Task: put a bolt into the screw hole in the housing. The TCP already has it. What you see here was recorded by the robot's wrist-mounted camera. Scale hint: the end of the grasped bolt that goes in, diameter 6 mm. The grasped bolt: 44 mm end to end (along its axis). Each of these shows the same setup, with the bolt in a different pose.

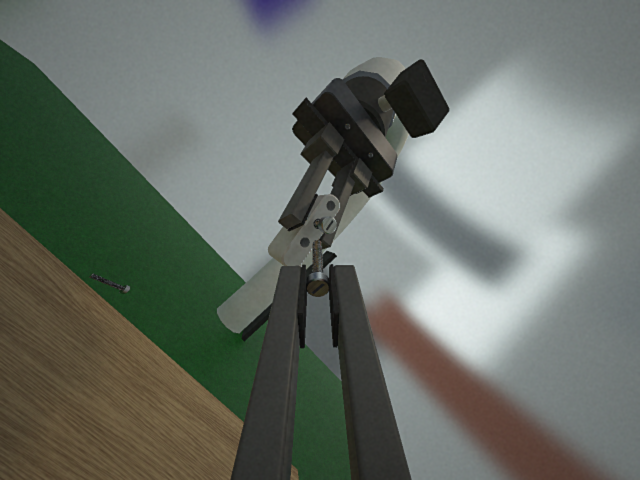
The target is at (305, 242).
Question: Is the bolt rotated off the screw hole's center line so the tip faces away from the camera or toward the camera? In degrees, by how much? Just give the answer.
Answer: away, 17.0 degrees

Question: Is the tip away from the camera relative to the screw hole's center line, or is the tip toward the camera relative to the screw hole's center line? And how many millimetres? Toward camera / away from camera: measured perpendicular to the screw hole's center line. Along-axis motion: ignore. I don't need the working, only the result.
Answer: away, 1.0 mm

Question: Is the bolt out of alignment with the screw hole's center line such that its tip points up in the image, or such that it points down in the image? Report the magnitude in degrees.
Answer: up, 27.7 degrees
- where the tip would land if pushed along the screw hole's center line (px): (307, 240)

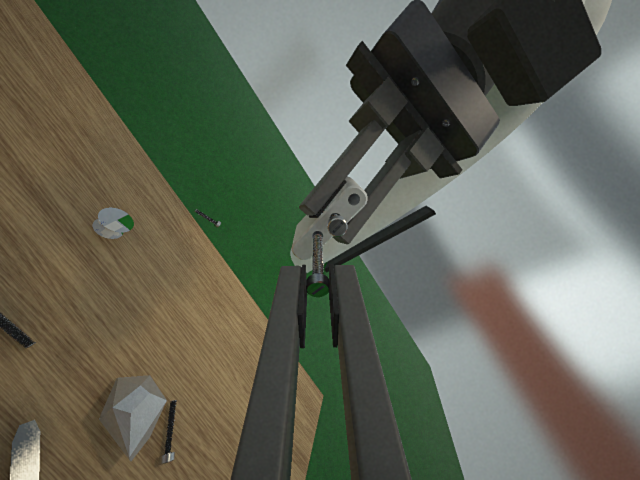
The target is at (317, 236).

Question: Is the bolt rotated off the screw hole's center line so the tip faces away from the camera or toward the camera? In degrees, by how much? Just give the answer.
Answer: toward, 11.9 degrees

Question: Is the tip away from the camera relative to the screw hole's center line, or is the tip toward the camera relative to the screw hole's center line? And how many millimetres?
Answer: toward, 1.4 mm

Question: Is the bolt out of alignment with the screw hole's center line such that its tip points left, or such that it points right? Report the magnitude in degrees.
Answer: right, 0.6 degrees
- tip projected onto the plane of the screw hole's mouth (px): (317, 234)

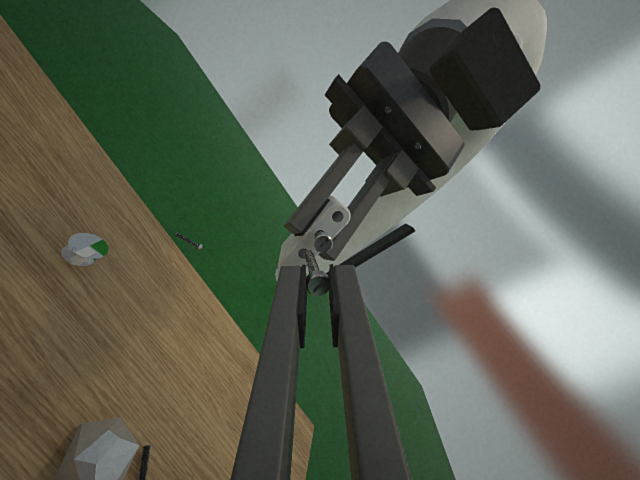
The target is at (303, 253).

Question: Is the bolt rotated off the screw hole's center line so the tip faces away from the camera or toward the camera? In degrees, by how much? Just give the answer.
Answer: away, 1.3 degrees

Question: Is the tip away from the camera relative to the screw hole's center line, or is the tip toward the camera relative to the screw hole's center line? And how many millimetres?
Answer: toward, 0.2 mm

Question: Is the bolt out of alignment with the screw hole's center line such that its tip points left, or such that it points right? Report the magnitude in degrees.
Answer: left, 3.3 degrees
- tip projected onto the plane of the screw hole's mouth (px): (308, 252)

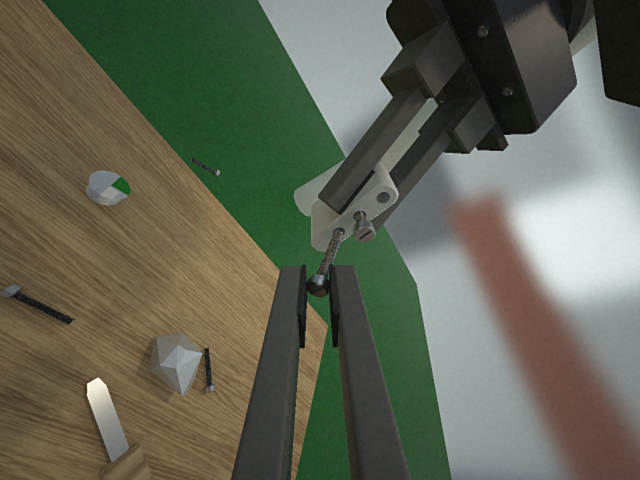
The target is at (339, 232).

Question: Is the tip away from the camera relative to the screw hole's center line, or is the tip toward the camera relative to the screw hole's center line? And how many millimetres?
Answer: toward, 0.1 mm

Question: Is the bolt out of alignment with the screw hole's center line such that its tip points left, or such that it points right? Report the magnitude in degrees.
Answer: right, 18.7 degrees
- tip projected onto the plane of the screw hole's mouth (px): (338, 231)

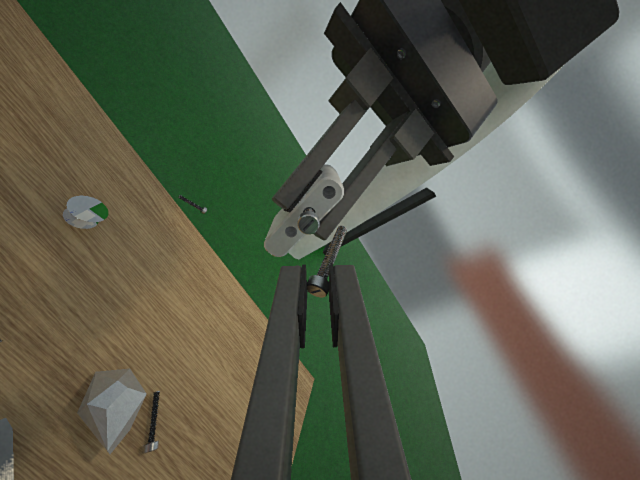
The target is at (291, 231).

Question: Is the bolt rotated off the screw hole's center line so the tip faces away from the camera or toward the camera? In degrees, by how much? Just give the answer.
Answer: toward, 22.1 degrees

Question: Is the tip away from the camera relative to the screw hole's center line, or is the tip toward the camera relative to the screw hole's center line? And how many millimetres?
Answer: toward, 2.4 mm

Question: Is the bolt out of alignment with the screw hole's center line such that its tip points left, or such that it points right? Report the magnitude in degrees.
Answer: right, 21.6 degrees
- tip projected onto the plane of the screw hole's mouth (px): (342, 227)

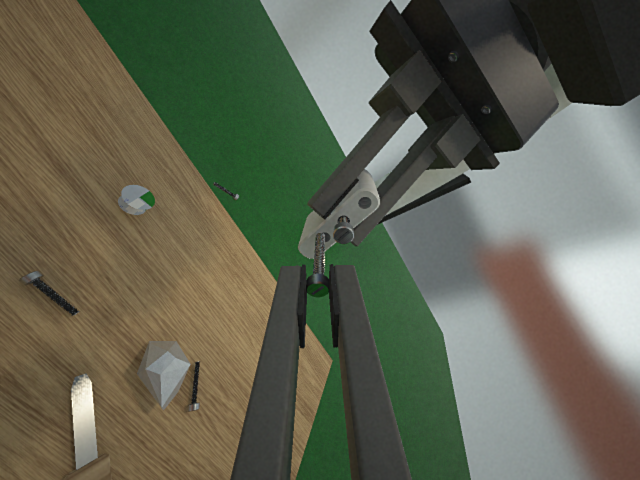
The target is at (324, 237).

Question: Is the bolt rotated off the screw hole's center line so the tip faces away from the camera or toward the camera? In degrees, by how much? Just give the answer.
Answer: toward, 4.0 degrees

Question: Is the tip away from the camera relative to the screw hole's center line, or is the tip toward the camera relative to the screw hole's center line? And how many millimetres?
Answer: toward, 0.9 mm

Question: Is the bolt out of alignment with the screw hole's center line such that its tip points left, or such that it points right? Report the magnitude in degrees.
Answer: left, 3.9 degrees
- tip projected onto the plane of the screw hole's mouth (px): (320, 235)

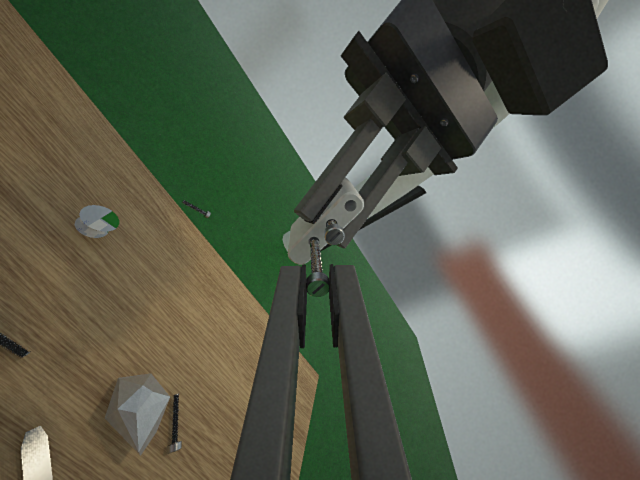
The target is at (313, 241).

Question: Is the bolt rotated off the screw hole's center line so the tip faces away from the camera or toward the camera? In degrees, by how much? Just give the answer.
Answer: 0.0 degrees

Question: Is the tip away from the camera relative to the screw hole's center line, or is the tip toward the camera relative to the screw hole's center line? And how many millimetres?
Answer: toward, 0.5 mm

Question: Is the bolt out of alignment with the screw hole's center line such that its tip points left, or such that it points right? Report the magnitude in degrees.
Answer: 0.0 degrees
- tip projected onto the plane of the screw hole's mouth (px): (314, 240)

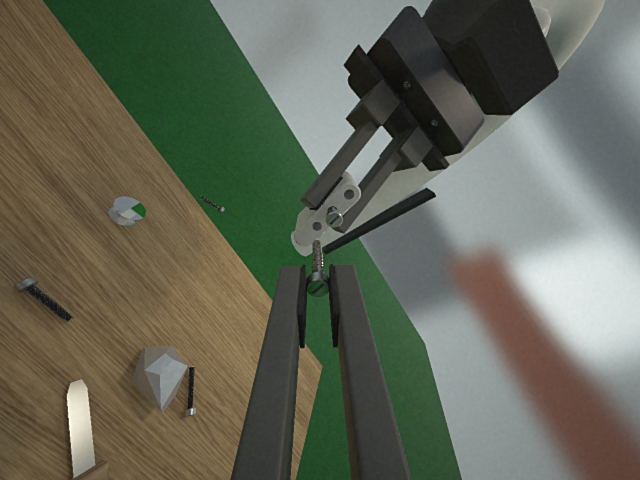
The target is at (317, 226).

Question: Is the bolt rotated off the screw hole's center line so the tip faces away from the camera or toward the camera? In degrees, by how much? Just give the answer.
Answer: 0.0 degrees

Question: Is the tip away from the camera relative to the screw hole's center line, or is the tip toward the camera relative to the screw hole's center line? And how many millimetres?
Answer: 0.0 mm

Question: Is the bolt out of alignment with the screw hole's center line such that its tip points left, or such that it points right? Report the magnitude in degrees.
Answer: 0.0 degrees
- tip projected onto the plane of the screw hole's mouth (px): (317, 226)
